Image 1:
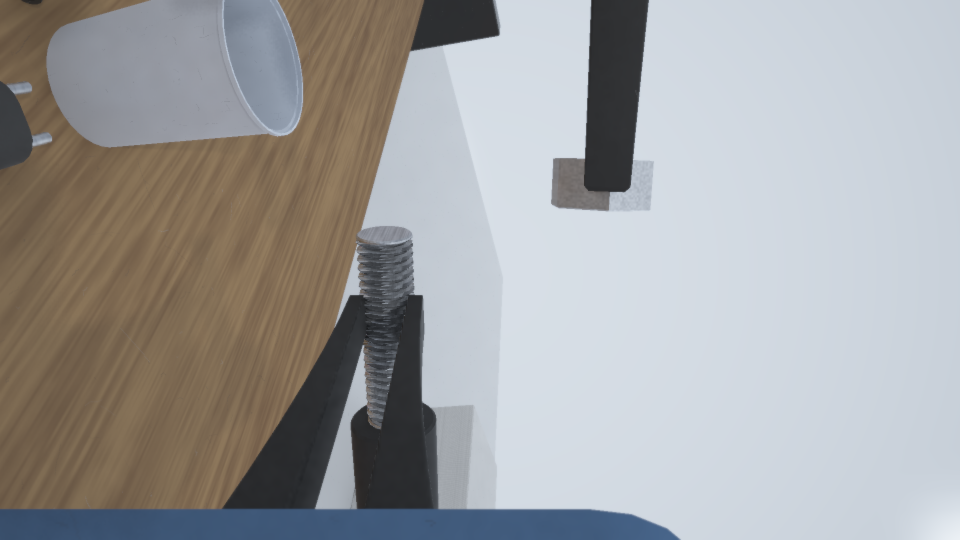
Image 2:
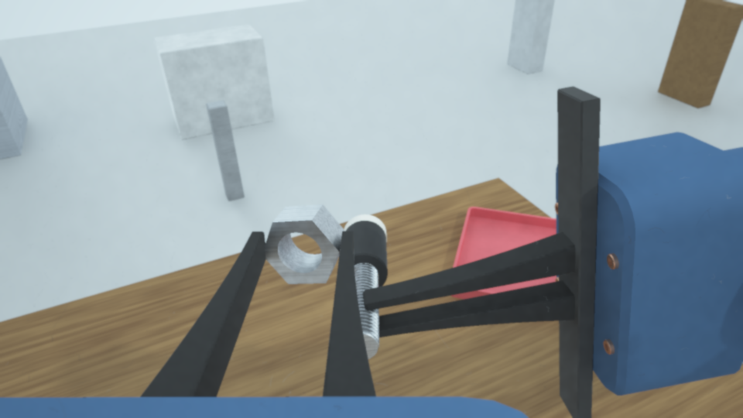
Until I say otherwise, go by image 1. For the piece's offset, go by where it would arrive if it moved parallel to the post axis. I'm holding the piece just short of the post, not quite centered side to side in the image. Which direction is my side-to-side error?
Rightward.
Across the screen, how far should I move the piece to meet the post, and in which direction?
44.9 mm to the left
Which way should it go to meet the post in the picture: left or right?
Left
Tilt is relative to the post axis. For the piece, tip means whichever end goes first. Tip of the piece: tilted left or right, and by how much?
Left by 2°
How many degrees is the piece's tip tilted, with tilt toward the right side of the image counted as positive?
-2°
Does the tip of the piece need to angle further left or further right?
Further right
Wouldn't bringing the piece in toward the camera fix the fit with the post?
Yes
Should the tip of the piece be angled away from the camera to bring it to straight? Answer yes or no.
yes
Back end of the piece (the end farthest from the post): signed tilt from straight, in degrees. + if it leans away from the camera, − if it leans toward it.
11°
